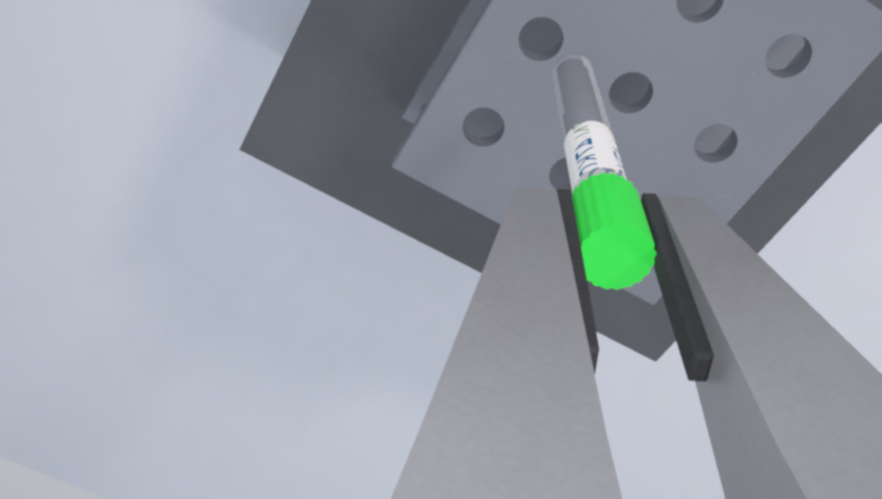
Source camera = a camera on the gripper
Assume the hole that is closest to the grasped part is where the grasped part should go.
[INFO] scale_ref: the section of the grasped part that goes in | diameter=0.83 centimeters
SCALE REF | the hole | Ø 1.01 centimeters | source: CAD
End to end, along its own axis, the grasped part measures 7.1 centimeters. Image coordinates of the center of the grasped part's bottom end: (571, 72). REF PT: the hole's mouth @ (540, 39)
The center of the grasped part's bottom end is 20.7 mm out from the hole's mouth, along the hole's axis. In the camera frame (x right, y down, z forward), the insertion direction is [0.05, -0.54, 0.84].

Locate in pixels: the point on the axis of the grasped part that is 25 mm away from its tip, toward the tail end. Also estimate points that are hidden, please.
(583, 121)

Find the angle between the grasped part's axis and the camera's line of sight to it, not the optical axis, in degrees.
21

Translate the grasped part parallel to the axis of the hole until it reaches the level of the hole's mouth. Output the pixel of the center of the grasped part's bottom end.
(564, 40)

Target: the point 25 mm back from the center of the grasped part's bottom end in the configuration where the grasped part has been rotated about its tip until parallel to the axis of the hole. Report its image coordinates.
(583, 120)

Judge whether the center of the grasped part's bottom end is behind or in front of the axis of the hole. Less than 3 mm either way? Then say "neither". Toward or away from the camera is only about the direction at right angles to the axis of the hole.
neither

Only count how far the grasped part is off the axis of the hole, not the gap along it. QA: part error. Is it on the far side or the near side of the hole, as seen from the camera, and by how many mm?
Far side, 1 mm

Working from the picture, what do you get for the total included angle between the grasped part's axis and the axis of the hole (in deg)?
0
